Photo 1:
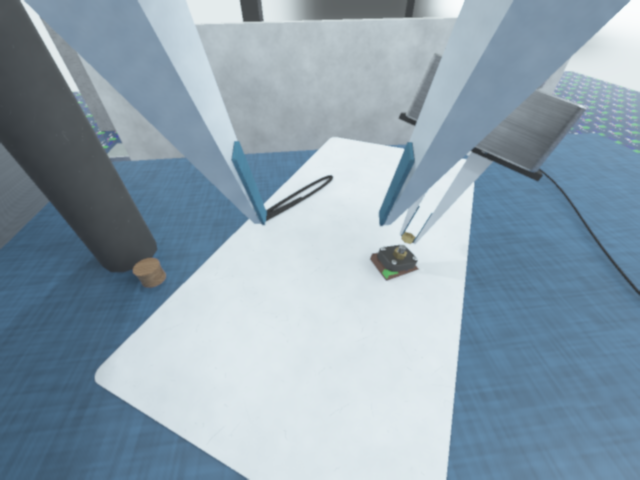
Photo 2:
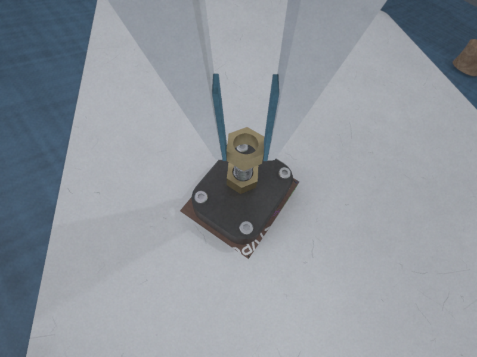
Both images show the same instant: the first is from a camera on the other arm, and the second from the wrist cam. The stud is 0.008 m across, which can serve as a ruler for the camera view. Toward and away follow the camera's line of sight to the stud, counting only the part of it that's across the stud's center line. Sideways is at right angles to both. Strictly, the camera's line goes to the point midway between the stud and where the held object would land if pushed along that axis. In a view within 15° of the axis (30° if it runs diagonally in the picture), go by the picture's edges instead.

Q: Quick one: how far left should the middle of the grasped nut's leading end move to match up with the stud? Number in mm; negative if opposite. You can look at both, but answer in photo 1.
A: 1
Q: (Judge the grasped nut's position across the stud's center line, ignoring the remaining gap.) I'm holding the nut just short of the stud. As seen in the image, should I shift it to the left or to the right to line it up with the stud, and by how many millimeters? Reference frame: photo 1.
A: To the left, 1 mm
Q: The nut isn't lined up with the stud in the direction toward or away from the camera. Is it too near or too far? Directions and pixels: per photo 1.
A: Too far
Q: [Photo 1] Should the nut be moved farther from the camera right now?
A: No
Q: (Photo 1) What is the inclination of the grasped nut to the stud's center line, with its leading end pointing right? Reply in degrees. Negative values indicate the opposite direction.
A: -2
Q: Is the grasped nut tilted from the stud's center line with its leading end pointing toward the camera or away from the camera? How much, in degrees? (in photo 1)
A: away, 2 degrees
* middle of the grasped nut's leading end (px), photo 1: [406, 240]
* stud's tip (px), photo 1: [403, 246]
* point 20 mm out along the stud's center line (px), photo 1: [410, 232]
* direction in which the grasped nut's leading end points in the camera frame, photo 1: [-0.20, 0.74, 0.64]
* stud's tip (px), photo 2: [244, 162]
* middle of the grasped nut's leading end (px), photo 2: [244, 154]
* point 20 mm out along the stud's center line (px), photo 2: [249, 133]
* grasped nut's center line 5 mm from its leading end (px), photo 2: [245, 146]
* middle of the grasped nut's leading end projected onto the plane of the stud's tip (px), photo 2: [243, 165]
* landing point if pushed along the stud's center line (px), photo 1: [404, 246]
